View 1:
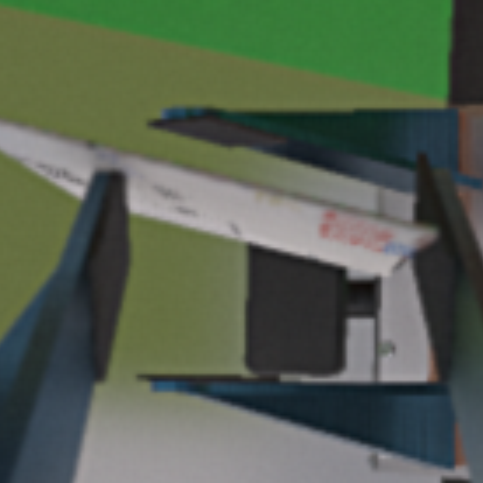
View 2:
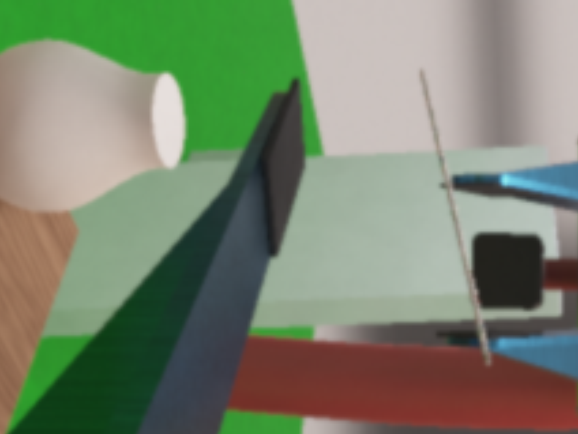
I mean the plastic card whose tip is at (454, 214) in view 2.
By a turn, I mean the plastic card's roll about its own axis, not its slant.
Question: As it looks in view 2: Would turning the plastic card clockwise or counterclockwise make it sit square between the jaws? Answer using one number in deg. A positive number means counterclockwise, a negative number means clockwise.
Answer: -14
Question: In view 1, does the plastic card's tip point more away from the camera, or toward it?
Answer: away
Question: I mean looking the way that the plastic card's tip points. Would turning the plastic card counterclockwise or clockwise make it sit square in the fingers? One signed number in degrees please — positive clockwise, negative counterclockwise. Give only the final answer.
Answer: -14
